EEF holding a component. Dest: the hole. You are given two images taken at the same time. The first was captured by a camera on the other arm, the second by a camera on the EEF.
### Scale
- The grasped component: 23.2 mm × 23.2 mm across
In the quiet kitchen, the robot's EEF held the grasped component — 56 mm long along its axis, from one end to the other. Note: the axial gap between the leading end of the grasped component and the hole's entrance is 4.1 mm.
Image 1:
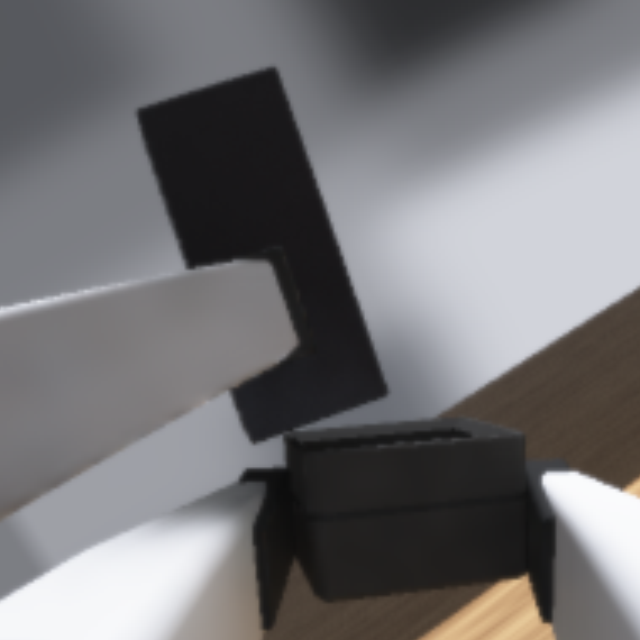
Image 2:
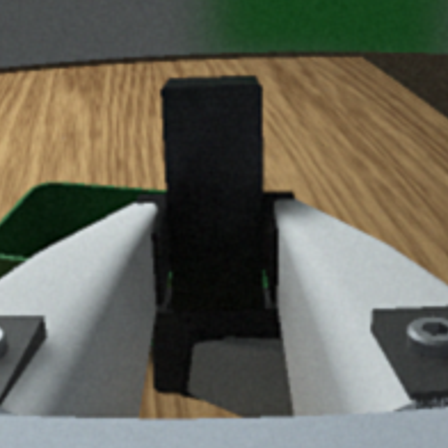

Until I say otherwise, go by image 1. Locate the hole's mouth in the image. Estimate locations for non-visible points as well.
[394, 432]

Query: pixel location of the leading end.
[312, 415]

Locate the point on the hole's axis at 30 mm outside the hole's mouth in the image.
[382, 258]

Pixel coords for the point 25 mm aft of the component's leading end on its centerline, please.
[263, 276]

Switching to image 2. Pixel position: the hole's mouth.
[217, 297]

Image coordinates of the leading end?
[218, 292]

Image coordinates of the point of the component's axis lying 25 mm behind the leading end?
[215, 203]

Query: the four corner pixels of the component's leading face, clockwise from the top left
[179, 276], [257, 274], [262, 309], [174, 311]

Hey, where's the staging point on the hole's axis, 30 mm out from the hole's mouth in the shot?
[216, 194]

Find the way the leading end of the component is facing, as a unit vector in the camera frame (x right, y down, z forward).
[0.04, 0.94, 0.34]

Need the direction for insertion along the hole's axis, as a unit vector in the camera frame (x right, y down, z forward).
[0.02, 1.00, 0.10]

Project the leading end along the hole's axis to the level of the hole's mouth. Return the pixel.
[218, 306]

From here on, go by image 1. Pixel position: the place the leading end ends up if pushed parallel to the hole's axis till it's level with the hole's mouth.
[314, 439]

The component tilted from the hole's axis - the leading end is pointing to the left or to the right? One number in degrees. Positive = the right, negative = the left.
15

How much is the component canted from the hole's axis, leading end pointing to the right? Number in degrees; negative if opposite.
15

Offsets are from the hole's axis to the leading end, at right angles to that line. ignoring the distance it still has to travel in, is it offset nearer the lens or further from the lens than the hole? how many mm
nearer the lens, 2.5 mm

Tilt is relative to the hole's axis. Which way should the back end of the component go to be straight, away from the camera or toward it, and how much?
Away from the camera, 2 degrees.

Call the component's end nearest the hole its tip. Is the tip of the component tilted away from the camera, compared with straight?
Yes

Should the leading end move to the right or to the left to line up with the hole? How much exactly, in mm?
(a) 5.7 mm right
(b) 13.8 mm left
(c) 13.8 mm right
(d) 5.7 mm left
c

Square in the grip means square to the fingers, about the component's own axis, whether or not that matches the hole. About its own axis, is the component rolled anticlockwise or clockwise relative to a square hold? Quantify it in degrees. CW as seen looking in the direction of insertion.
0°
